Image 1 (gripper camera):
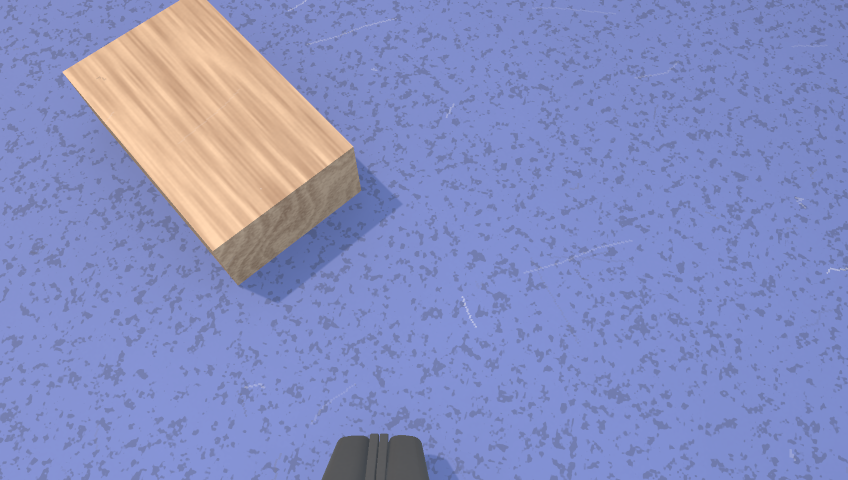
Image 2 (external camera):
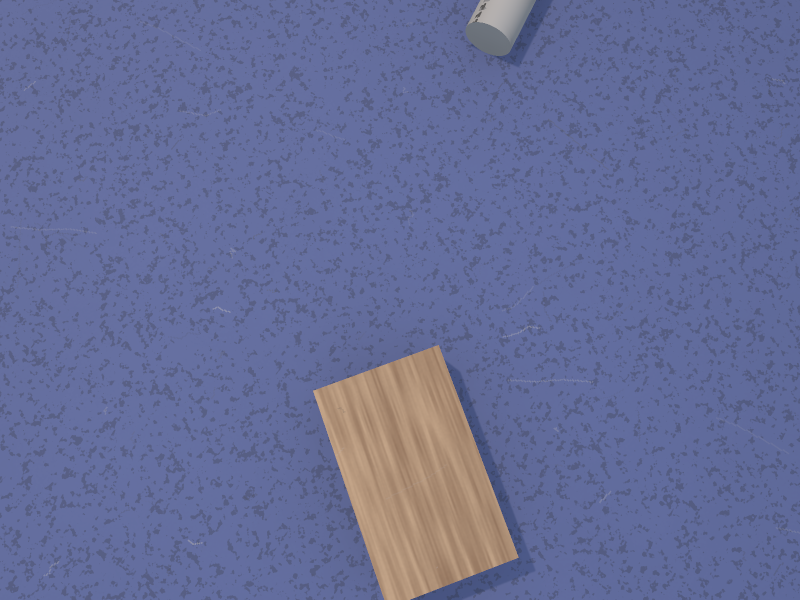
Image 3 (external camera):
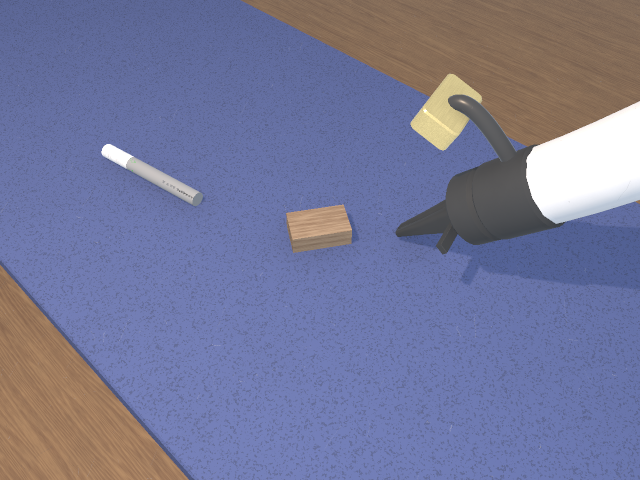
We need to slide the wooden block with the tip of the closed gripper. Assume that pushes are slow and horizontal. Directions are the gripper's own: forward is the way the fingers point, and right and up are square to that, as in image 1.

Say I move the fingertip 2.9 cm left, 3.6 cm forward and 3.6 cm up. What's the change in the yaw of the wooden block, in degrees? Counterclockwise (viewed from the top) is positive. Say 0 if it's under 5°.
0
